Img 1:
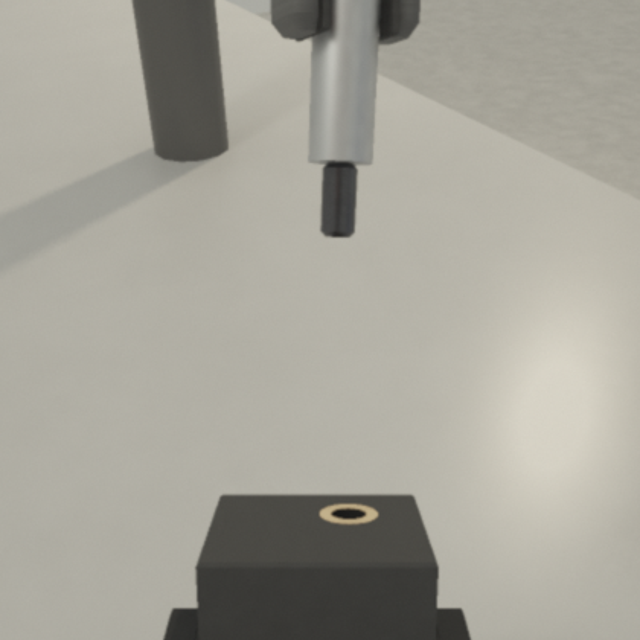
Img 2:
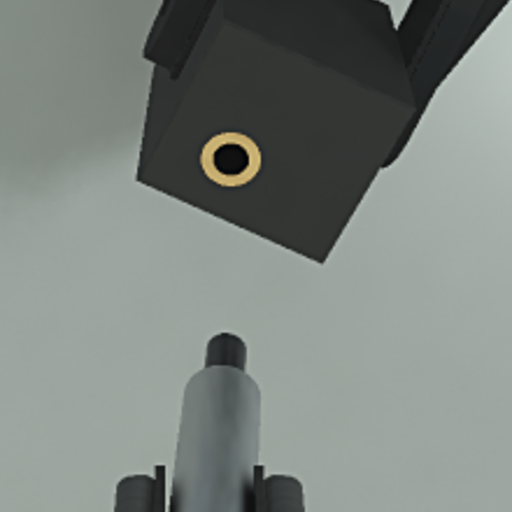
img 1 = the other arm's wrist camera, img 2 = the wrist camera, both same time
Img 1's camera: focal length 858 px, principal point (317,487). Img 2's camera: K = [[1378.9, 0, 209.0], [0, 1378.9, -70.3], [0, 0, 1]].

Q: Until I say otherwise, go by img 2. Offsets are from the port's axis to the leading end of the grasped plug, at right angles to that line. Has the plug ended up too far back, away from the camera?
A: Yes
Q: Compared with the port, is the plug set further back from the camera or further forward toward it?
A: Further back
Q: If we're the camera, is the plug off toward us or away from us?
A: away from us
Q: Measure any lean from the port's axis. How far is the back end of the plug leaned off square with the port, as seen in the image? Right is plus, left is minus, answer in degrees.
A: -2°
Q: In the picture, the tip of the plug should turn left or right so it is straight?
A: left
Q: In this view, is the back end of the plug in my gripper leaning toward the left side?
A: Yes
